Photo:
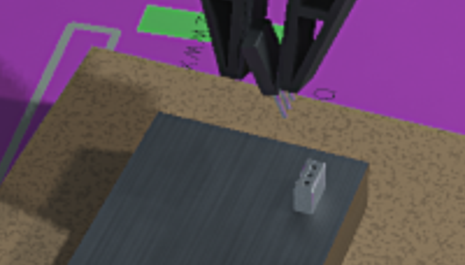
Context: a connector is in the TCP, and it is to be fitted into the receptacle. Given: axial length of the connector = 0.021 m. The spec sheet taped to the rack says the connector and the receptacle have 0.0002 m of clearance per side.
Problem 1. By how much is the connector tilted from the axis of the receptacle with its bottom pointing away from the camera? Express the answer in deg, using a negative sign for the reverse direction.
-2
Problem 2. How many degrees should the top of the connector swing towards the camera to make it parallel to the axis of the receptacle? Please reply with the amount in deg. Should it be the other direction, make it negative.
+2
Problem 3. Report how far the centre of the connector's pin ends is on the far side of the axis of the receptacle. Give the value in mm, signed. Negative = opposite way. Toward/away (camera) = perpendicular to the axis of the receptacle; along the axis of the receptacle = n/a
-1.0
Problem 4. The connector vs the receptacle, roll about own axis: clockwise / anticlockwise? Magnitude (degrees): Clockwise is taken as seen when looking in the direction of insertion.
Unclear from this view: probably between 9° clockwise and 20° anticlockwise. I'd look again from closer, or from another side.
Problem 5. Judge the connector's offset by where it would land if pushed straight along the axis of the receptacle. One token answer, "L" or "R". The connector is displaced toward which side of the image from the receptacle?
L
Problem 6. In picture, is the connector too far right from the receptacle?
No
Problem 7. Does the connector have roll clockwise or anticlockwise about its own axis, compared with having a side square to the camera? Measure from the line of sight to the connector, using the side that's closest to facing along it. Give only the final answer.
Clockwise
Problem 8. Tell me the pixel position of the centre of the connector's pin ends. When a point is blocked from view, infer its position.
[289, 108]
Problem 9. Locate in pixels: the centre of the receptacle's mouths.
[309, 174]
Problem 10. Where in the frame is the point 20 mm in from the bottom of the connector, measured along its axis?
[256, 36]
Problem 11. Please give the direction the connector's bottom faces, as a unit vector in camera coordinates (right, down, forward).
[0.23, 0.70, 0.68]
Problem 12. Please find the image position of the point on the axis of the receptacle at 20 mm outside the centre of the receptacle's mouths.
[310, 106]
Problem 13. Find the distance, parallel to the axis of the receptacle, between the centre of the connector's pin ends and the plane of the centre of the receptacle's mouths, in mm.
20.4 mm
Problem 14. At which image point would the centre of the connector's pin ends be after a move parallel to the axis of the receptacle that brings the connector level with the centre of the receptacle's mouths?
[289, 177]
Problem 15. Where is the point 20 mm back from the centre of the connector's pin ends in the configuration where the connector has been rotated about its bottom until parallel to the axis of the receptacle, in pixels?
[289, 35]
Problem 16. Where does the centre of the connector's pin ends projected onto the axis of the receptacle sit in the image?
[310, 105]
